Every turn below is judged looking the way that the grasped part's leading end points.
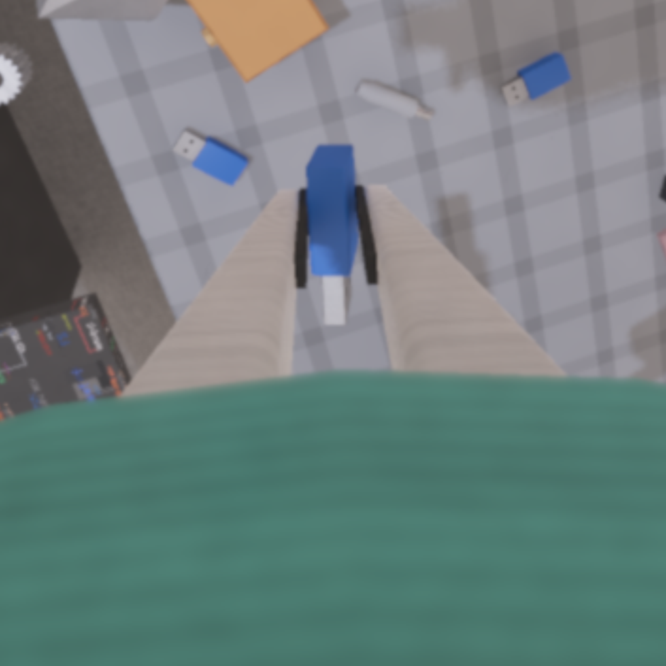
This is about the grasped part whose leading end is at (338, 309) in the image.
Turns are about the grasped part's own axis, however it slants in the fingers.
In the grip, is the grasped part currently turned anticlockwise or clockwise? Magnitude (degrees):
Clockwise, 9°
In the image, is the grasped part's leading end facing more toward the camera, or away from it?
Away
